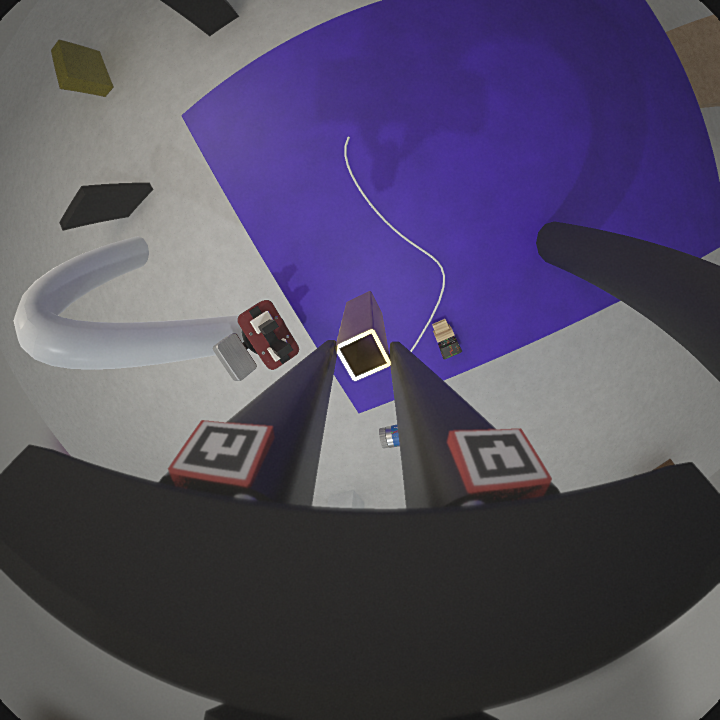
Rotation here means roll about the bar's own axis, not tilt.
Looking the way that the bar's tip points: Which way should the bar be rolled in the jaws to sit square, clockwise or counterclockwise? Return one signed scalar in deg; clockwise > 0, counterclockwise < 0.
27.9
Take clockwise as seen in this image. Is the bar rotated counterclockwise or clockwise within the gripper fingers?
Counterclockwise
